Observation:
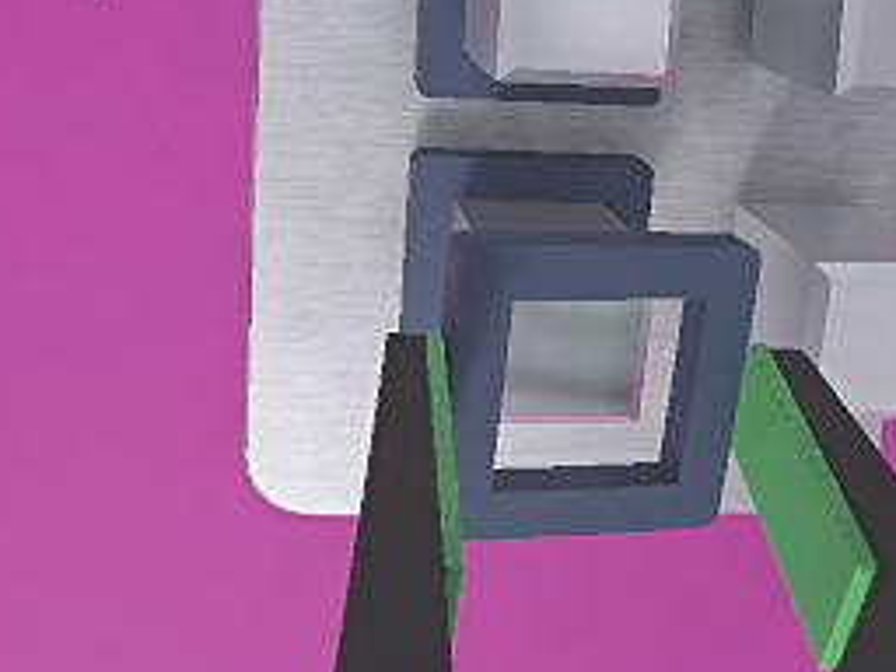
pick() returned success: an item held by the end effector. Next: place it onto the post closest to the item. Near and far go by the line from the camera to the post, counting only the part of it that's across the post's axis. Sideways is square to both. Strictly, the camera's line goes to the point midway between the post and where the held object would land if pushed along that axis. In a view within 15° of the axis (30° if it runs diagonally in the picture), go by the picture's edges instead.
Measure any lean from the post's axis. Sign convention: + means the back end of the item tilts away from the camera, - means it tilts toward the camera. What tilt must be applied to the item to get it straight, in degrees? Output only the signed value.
-4.1
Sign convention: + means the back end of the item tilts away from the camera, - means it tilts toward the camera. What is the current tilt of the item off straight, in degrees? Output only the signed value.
+4.1
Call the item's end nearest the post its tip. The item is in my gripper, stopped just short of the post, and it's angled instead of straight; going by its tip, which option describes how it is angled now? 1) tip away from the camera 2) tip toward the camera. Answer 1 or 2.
2
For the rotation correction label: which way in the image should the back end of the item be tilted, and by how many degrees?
Left, 5.6°
